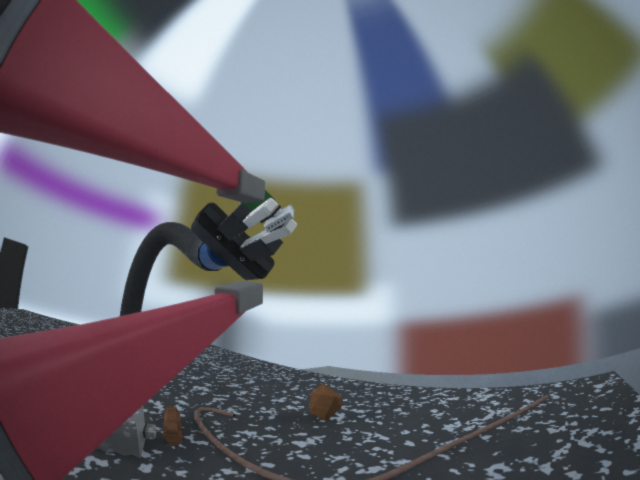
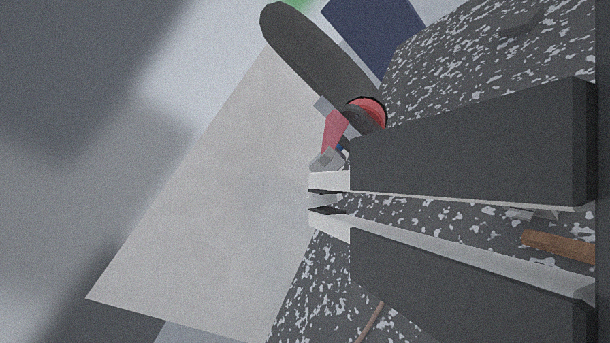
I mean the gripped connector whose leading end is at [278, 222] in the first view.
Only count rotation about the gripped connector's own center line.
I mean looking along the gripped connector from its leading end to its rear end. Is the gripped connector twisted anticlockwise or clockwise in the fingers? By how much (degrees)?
13 deg clockwise

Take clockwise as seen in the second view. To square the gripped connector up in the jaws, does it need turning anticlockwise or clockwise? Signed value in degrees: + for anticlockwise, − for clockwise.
-13

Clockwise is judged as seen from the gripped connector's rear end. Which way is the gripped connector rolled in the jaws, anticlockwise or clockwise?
Anticlockwise

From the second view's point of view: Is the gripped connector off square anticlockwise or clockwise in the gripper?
Anticlockwise
